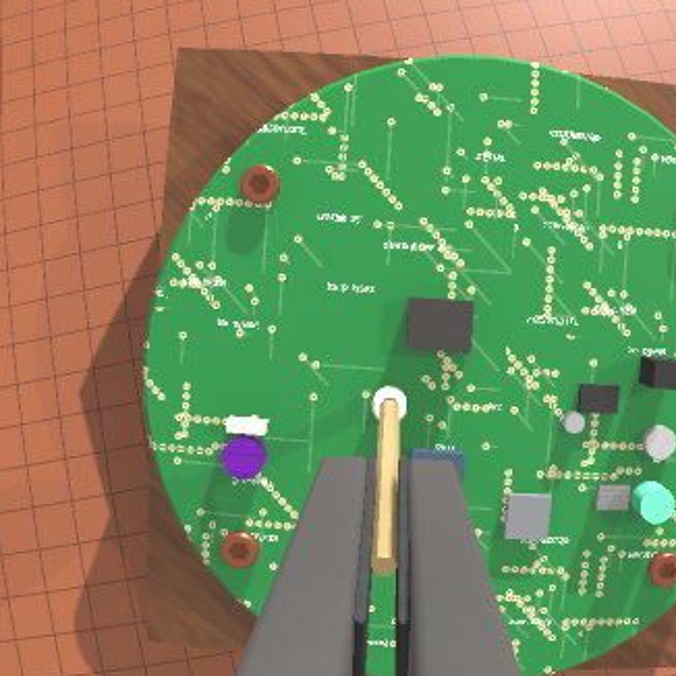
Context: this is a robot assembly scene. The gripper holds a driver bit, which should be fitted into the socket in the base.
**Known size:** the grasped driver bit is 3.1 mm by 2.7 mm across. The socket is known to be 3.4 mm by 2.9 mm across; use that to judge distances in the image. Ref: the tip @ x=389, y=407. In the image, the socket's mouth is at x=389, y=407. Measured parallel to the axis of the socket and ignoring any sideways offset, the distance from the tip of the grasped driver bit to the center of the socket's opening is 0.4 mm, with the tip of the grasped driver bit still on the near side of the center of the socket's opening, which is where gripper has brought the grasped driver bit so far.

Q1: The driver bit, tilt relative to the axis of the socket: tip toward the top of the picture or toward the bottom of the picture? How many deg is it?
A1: 11.3° up

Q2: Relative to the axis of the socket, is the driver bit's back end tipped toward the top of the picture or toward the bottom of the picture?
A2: Down

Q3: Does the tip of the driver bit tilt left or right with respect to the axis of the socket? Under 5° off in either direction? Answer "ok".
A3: ok

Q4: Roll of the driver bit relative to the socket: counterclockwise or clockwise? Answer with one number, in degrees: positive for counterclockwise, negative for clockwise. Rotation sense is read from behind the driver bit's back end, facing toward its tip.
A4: +2.0

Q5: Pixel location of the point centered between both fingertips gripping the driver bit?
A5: x=386, y=486

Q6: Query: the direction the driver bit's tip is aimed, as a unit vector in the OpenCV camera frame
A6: [0.01, -0.20, 0.98]

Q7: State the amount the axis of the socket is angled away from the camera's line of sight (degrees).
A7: 8.5

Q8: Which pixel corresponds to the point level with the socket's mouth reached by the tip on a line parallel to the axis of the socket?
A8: x=389, y=407

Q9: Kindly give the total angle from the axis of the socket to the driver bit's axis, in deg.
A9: 11.3
